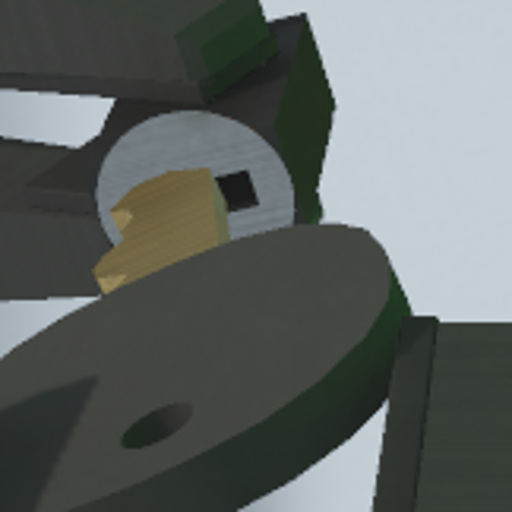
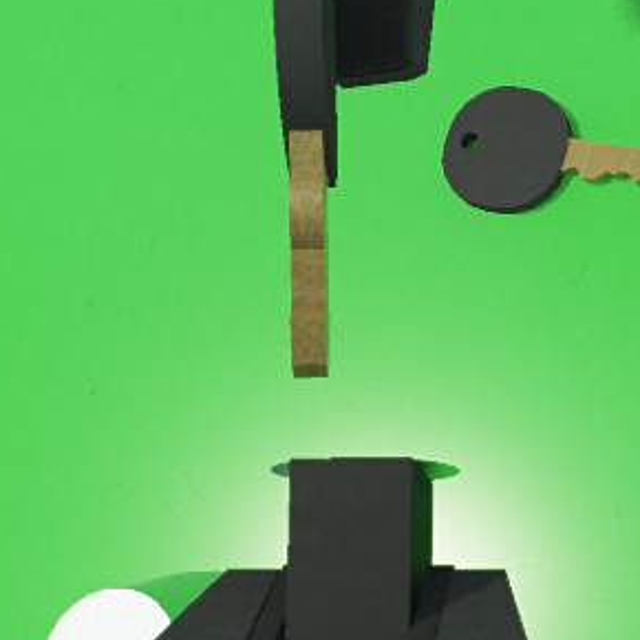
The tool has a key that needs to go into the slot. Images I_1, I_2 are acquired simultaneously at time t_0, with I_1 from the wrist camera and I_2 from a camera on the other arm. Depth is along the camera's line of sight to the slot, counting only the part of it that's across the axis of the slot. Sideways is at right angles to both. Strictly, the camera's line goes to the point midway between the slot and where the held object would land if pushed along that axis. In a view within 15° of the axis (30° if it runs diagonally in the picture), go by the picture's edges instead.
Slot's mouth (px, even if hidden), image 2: (366, 471)
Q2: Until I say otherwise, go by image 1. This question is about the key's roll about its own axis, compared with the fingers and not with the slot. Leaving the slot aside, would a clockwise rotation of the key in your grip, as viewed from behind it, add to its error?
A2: No
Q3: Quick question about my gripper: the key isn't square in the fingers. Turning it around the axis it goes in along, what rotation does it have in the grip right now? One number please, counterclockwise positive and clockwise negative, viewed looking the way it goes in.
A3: 22°
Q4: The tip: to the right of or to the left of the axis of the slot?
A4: Left
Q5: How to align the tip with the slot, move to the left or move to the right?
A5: Right
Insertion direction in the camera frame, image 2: [0.02, 0.98, -0.18]
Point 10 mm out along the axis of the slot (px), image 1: (174, 264)
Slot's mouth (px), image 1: (196, 200)
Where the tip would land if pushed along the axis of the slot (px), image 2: (307, 472)
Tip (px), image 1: (158, 195)
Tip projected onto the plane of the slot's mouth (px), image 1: (177, 147)
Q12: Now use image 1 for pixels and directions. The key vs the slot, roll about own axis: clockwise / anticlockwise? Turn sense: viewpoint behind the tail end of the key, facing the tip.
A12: Anticlockwise
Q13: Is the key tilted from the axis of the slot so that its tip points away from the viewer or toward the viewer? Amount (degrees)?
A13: Away, 10 degrees
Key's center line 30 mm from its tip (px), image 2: (307, 52)
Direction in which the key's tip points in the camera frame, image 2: [0.09, 0.92, -0.38]
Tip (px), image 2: (310, 371)
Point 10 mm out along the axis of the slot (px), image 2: (368, 345)
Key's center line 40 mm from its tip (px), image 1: (171, 441)
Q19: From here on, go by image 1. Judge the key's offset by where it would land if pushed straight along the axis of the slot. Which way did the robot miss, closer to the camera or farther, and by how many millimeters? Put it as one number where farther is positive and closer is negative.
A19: -3.6 mm
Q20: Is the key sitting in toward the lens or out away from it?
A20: in
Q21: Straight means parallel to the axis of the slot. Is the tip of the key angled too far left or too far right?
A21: Too far left
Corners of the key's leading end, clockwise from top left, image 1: (133, 186), (167, 171), (183, 204), (149, 219)
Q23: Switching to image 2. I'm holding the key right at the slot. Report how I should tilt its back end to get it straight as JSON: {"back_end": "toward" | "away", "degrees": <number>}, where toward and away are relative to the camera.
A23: {"back_end": "toward", "degrees": 13}
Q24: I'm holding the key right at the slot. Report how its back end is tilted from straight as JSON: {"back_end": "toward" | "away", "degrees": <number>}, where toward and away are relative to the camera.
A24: {"back_end": "away", "degrees": 13}
